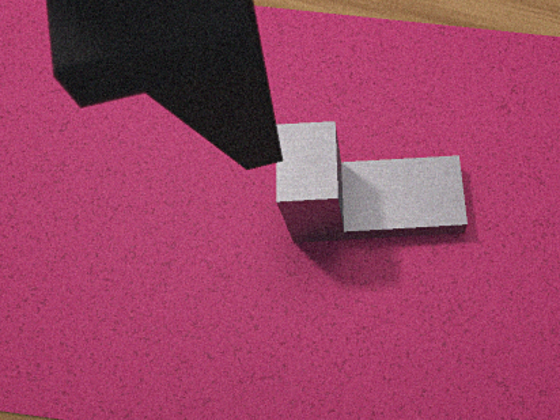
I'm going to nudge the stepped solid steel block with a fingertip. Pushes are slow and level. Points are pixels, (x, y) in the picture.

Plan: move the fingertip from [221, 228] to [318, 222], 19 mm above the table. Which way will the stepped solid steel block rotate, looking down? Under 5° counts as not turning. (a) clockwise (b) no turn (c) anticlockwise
c
